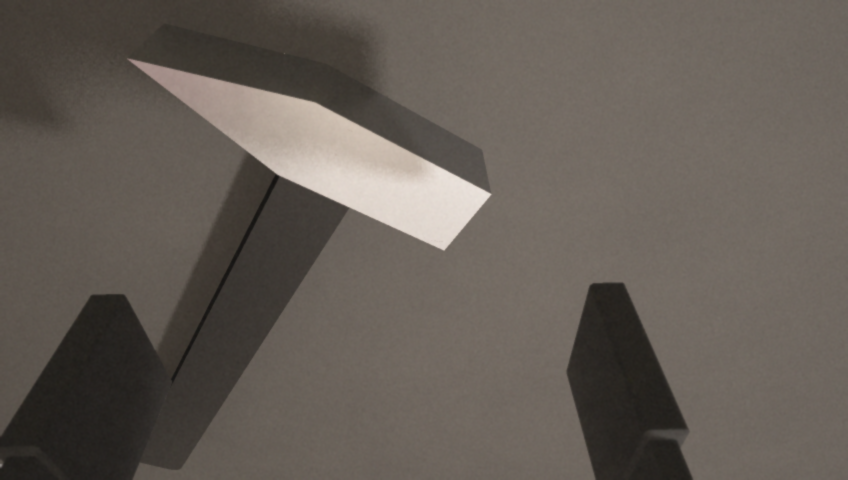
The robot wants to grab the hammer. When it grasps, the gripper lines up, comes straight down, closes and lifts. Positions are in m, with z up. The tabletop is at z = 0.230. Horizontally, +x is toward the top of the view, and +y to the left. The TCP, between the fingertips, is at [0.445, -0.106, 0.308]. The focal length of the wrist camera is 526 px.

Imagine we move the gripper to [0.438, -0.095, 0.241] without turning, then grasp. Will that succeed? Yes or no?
No

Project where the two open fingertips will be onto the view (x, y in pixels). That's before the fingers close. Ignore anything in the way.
[207, 169] and [474, 163]

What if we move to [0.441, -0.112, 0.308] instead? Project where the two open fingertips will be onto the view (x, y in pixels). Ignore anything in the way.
[190, 355] and [601, 345]
